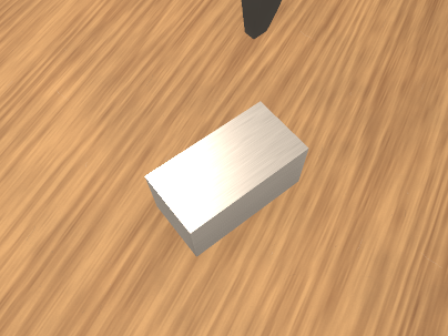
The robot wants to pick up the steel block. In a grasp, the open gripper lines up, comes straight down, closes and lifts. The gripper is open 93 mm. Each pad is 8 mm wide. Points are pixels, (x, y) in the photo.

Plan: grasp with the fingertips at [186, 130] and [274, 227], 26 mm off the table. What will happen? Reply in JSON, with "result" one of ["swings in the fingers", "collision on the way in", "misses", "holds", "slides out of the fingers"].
{"result": "holds"}
